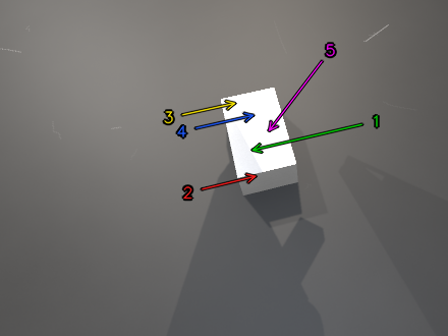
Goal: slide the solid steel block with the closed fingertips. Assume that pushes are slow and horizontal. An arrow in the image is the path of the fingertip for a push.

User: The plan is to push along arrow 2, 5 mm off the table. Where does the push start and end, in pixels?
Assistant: From (201, 189) to (255, 176)

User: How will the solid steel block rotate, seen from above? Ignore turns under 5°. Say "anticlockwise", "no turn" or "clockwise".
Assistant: anticlockwise
